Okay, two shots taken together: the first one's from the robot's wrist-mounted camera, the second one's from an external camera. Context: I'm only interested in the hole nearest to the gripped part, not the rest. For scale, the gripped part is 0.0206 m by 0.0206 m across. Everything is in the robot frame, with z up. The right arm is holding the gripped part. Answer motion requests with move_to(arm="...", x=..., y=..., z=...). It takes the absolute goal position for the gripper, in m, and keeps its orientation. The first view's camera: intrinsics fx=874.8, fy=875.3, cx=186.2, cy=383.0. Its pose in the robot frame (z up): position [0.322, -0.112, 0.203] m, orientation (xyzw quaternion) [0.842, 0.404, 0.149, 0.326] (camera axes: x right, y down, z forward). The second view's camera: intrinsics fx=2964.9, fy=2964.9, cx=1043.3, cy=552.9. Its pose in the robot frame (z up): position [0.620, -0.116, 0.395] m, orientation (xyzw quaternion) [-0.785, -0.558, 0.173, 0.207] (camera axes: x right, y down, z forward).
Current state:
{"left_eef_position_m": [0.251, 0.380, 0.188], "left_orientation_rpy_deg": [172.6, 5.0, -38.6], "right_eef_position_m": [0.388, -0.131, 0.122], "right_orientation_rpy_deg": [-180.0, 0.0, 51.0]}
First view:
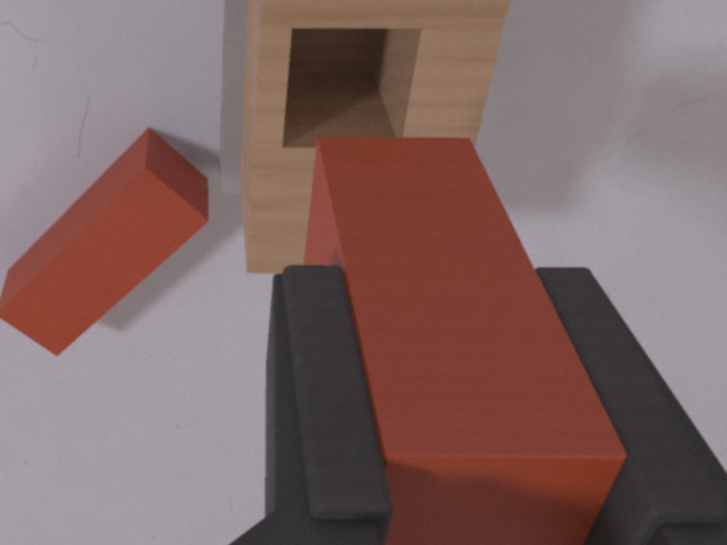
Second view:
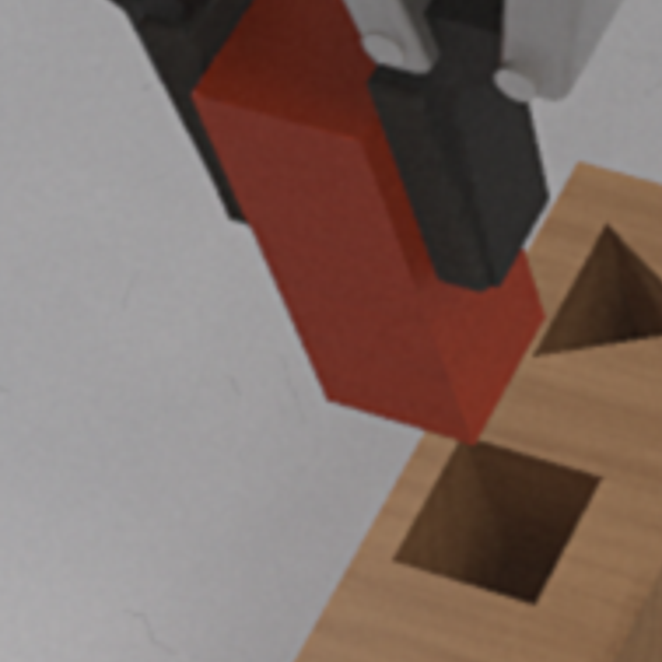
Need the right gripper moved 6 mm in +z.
move_to(arm="right", x=0.388, y=-0.131, z=0.128)
